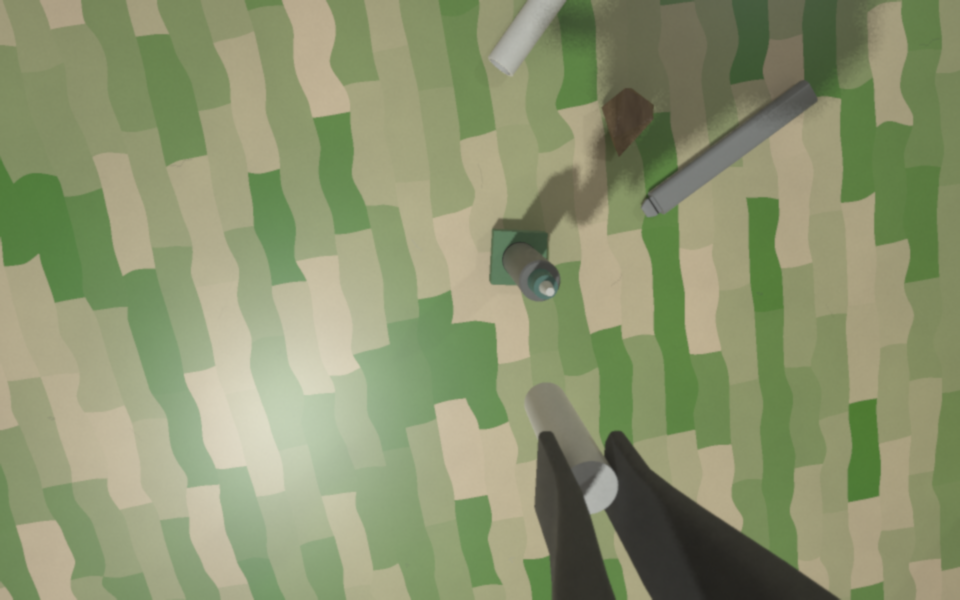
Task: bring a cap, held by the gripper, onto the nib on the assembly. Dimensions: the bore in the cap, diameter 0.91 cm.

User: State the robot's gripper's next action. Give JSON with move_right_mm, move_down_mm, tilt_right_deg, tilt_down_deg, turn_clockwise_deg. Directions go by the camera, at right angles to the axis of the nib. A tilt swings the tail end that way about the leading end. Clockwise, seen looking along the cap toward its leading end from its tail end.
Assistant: {"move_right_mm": 4.5, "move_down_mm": -25.2, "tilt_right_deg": -1, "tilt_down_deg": 0, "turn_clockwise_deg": 0}
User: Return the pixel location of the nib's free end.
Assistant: [550, 292]
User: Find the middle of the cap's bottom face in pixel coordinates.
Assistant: [545, 402]
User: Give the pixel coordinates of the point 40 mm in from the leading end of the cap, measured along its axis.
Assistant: [582, 474]
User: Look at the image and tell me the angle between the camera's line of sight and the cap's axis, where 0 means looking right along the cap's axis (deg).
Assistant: 24°
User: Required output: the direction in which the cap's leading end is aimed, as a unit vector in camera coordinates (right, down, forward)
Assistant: [-0.09, -0.21, 0.97]
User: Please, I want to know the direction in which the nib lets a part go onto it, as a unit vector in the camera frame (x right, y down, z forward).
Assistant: [-0.08, -0.21, 0.97]
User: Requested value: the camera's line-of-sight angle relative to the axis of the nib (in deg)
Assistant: 16°
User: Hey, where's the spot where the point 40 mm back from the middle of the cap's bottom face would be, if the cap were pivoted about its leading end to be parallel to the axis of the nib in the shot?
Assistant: [580, 474]
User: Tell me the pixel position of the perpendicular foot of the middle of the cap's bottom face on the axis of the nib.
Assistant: [564, 307]
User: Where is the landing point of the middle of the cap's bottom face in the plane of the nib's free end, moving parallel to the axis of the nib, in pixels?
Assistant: [532, 376]
